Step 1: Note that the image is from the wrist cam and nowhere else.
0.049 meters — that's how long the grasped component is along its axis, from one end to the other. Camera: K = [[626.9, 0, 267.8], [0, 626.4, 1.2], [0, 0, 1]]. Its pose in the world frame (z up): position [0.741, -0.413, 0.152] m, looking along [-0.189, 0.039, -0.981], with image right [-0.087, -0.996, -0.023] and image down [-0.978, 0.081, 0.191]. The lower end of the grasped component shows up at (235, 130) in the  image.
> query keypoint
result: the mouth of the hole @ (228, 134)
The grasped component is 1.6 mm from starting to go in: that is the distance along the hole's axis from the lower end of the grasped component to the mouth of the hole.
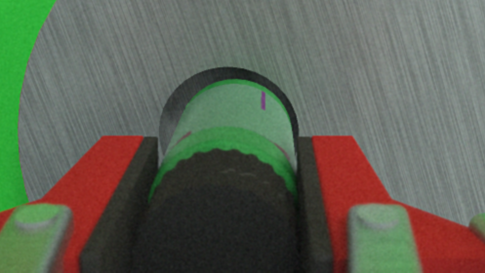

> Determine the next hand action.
Swing the grasped component's back end 3° away from the viewer, pivoting on its leading end. Then slide it straight in.
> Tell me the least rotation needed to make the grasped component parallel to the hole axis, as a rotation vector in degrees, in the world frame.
[-2, -3, 0]
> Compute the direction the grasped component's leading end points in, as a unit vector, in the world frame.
[-0.05, 0.03, -1.00]
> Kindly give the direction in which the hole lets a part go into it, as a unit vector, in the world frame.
[0.00, 0.00, -1.00]
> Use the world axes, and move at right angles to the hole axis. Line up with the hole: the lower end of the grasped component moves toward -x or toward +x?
-x
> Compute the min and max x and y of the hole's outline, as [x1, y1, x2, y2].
[159, 67, 298, 198]
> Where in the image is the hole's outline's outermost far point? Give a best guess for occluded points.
(216, 197)
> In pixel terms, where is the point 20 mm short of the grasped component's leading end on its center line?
(229, 170)
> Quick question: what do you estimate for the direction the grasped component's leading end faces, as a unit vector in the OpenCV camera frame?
[0.00, -0.14, 0.99]
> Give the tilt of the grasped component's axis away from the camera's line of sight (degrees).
20
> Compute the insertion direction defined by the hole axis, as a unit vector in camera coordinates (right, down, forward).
[0.02, -0.19, 0.98]
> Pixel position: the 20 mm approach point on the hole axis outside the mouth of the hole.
(219, 179)
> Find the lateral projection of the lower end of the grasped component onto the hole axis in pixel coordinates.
(228, 137)
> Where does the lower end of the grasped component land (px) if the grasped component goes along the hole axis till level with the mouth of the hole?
(236, 127)
